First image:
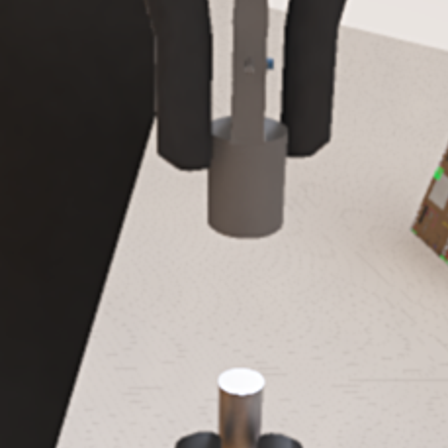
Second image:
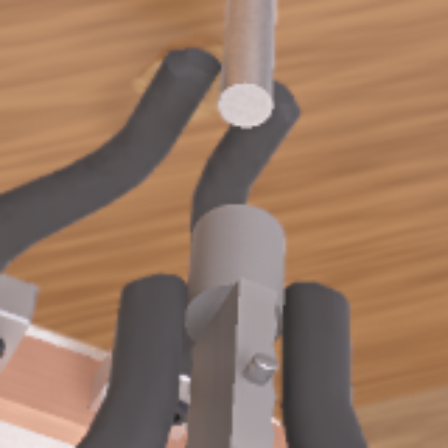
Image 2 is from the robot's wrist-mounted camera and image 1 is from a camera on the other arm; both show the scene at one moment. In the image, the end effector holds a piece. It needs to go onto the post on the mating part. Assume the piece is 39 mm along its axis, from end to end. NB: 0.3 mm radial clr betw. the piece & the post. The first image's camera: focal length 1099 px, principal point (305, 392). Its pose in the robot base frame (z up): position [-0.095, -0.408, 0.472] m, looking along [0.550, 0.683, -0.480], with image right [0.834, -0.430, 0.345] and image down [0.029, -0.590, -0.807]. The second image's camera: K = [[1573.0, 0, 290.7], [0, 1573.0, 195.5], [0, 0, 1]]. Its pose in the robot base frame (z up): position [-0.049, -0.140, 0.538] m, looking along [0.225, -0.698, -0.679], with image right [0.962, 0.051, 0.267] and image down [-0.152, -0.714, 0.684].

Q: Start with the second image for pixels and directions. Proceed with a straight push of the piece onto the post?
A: Yes. It's lined up and straight, so guide it straight on.
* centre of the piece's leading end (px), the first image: (245, 223)
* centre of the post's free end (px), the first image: (241, 381)
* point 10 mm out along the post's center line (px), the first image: (242, 327)
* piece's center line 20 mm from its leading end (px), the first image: (248, 90)
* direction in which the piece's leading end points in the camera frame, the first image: [-0.05, 0.84, 0.55]
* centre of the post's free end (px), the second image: (245, 105)
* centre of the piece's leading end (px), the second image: (238, 238)
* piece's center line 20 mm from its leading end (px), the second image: (232, 355)
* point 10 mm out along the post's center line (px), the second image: (243, 150)
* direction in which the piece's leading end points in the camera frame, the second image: [0.01, -0.63, 0.78]
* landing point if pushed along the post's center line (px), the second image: (245, 105)
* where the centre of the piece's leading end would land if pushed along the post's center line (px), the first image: (241, 381)
